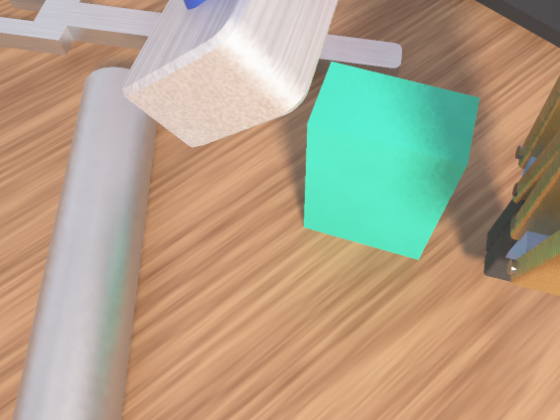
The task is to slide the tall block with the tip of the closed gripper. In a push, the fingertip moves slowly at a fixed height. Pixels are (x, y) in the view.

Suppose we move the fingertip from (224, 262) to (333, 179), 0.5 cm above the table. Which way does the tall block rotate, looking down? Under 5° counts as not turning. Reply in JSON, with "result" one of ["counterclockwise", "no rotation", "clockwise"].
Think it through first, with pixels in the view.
In the view, it goes mostly right.
The center of mass is at (379, 171). Projected to the push's height, it's at (369, 210).
The push's line passes above the center of mass.
Pushing right, above the center of mass, turns it clockwise.
Answer: {"result": "clockwise"}
